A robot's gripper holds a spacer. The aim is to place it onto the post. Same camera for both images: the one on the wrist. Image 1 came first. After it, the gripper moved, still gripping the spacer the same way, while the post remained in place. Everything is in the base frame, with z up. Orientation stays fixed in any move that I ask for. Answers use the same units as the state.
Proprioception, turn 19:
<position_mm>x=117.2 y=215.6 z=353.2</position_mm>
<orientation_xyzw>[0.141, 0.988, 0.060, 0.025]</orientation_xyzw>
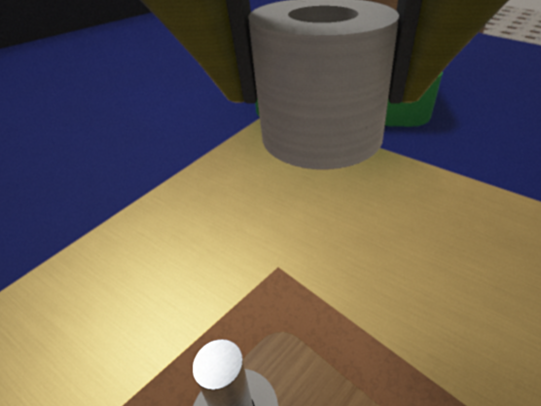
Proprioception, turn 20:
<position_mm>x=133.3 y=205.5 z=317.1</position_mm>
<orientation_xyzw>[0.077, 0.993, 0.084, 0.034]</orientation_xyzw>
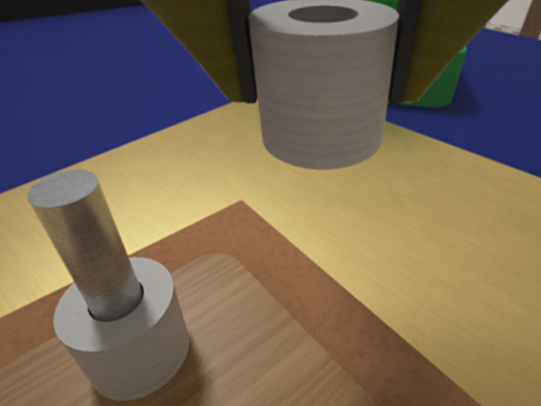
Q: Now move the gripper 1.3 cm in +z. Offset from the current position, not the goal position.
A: x=0.0 y=0.0 z=13.0
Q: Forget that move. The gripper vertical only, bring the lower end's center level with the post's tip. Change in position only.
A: x=0.0 y=0.0 z=-2.7
